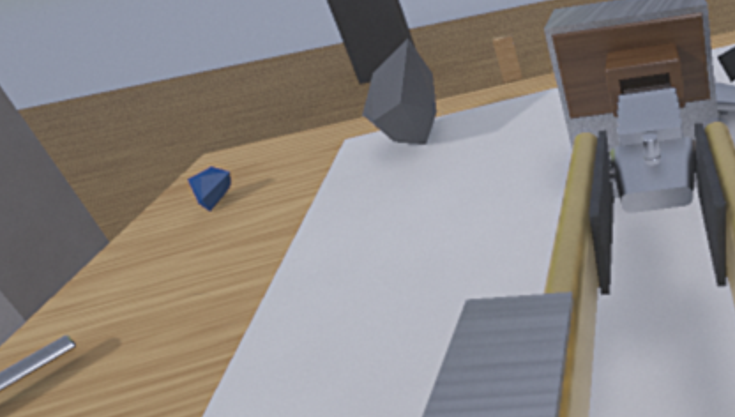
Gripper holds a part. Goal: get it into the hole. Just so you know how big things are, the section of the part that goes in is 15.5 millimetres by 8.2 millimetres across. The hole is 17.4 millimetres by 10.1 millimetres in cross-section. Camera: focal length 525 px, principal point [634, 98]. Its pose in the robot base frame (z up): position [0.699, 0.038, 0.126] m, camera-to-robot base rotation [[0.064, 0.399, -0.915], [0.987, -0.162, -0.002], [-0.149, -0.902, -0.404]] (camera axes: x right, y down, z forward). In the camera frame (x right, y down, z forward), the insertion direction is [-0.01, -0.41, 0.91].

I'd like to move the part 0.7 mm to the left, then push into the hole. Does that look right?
Yes. It's already straight, so go ahead.

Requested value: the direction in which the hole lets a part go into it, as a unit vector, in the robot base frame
[-1.00, 0.06, 0.00]

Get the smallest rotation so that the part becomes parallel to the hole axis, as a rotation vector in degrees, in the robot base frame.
[0, 0, 0]

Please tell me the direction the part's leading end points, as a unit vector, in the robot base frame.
[-1.00, 0.06, 0.01]

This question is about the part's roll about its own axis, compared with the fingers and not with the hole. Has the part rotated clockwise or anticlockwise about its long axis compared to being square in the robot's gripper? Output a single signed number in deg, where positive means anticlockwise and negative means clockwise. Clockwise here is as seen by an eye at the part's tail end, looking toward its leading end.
4

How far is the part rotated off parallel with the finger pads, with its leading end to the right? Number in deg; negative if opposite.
0
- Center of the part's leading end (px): [648, 97]
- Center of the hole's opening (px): [646, 89]
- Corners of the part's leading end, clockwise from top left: [625, 90], [669, 83], [672, 105], [628, 111]
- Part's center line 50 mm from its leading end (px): [655, 181]
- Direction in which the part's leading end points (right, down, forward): [-0.01, -0.41, 0.91]
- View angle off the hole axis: 23°
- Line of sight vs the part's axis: 24°
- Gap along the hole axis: 5.6 mm
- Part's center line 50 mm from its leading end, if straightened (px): [655, 180]
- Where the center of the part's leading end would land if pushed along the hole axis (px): [648, 90]
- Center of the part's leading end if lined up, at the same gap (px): [646, 96]
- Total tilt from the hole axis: 0°
